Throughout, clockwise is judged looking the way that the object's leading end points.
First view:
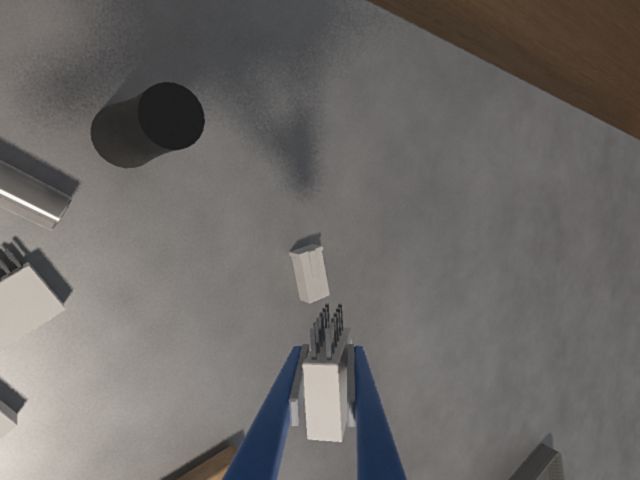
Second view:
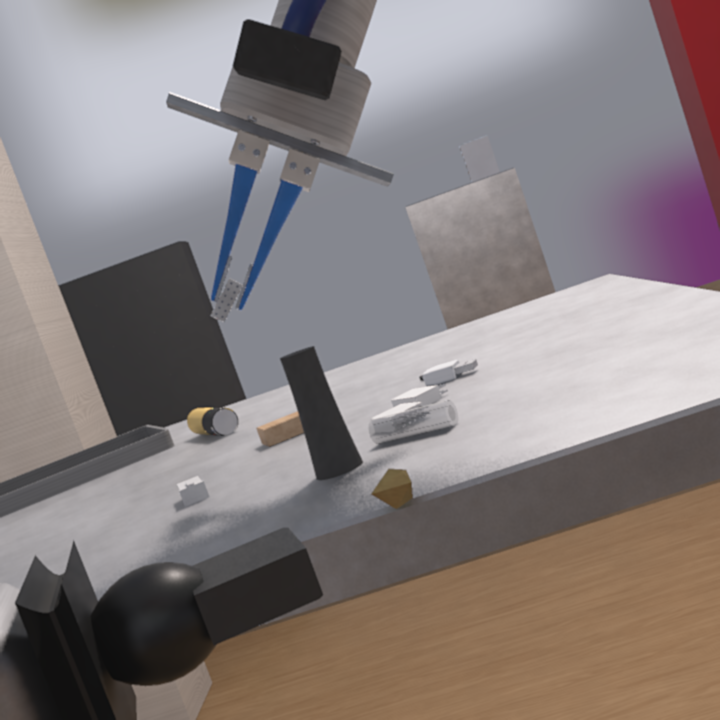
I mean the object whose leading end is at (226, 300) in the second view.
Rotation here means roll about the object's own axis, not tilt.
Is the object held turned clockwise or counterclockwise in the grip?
Counterclockwise

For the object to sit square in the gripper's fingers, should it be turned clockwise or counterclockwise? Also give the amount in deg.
Clockwise, 8°
